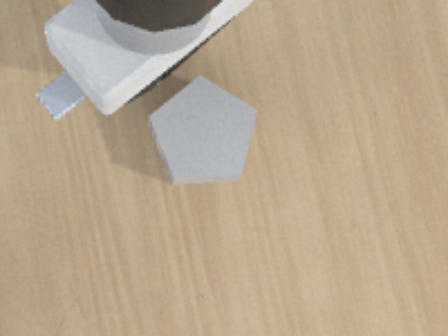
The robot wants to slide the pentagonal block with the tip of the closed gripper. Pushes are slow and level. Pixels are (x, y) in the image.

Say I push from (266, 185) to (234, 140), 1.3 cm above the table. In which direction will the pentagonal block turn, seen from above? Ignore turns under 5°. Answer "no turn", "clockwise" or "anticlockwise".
anticlockwise
